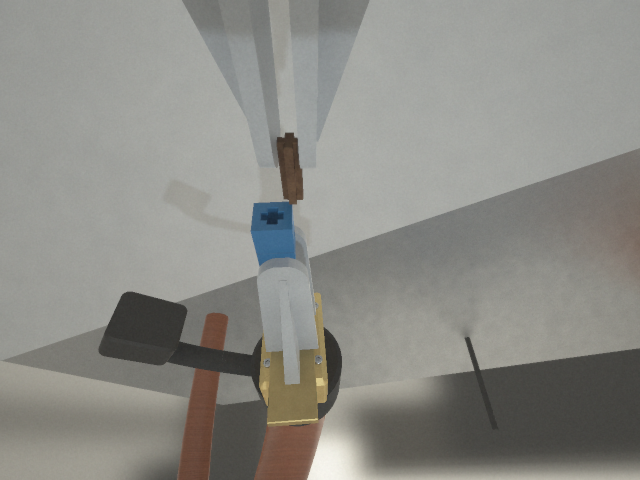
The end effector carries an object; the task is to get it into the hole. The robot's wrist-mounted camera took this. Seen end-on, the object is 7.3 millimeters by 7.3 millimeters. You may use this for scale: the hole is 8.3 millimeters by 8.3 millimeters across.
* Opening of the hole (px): [272, 215]
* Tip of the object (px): [293, 197]
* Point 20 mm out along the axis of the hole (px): [264, 170]
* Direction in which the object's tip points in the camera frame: [-0.02, 0.51, 0.86]
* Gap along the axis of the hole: 2 mm
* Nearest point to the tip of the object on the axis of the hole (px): [271, 211]
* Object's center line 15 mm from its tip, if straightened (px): [291, 164]
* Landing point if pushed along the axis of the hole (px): [294, 201]

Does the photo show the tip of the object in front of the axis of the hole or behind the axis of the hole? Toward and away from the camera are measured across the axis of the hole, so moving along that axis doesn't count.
Behind

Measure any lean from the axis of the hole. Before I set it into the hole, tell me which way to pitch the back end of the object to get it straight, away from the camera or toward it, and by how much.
Away from the camera by 10°

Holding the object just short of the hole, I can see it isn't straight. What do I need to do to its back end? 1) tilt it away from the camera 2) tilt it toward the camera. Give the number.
1
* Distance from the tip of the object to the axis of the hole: 11 mm
